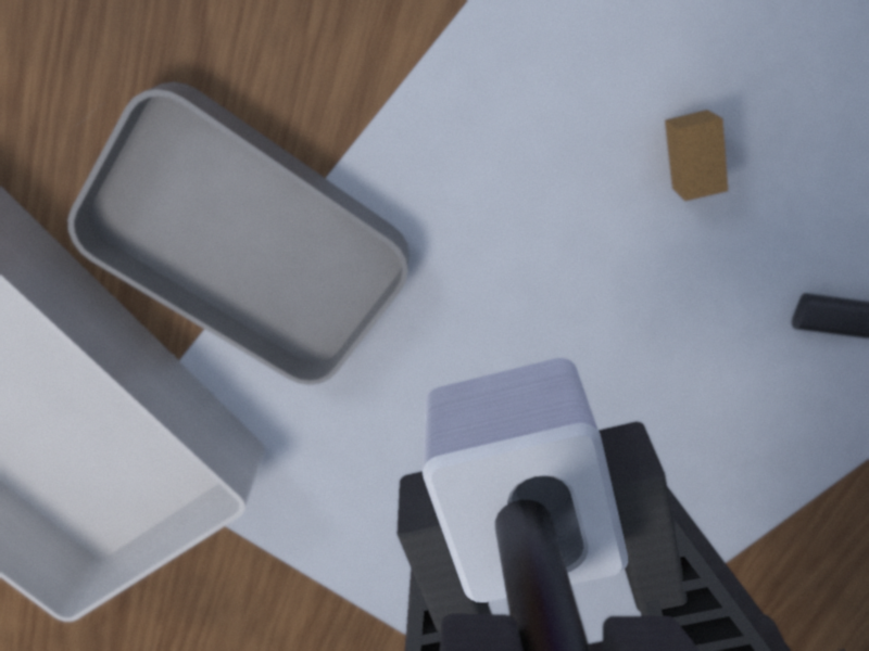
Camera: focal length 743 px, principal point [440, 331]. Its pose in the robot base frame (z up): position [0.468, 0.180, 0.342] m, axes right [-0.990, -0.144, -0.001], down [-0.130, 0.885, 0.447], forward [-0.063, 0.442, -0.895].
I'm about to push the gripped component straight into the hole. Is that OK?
No. Tilt the gripped component's rear end 3° left and 4° away from the camera, pivoting on its leading end. Roll it 6° counterclockwise, as seen from its rear end. Move the gripped component 4 mm right and 3 mm toward the camera. Then guide it straight in.

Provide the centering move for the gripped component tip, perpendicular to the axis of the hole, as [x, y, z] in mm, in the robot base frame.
[-2.8, -4.4, -0.1]

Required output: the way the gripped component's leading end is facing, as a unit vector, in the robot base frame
[0.02, 0.11, -0.99]

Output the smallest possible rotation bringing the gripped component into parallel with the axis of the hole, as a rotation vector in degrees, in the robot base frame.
[-5, 1, 0]

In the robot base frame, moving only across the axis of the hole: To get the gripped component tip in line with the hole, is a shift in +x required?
No

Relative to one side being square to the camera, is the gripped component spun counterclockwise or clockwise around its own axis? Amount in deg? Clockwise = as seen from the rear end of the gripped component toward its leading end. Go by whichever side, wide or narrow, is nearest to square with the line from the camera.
Clockwise, 3°
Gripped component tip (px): [527, 549]
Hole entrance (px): [548, 526]
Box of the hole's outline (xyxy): [511, 478, 584, 572]
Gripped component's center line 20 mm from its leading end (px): [547, 638]
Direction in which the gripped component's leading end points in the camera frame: [-0.03, -0.35, 0.94]

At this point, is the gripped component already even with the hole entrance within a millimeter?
Yes
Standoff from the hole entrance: 1 mm
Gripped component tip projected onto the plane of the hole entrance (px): [526, 545]
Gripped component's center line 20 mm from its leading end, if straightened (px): [542, 648]
